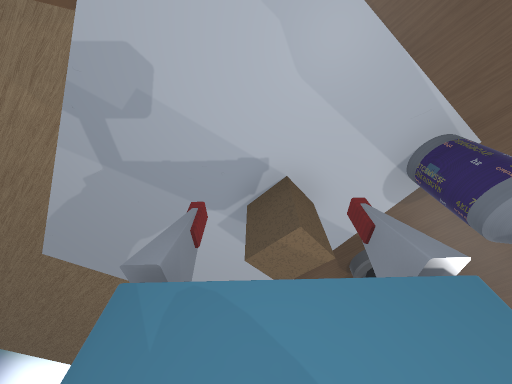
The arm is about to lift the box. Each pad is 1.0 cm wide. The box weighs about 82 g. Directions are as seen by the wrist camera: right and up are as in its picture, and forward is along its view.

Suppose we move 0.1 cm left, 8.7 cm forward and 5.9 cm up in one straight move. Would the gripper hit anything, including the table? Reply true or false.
false
